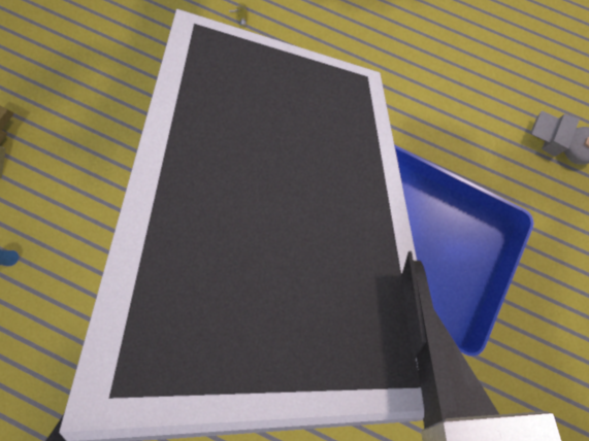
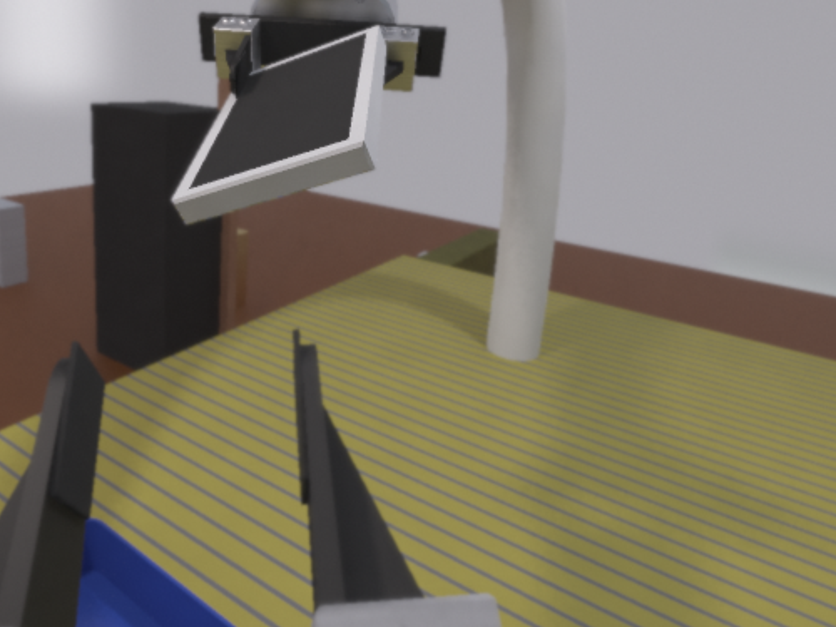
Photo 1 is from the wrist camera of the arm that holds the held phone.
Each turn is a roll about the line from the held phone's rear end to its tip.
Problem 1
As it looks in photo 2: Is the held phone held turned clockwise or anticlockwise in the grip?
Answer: Anticlockwise
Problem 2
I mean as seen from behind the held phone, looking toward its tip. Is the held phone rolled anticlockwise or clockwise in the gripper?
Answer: Clockwise
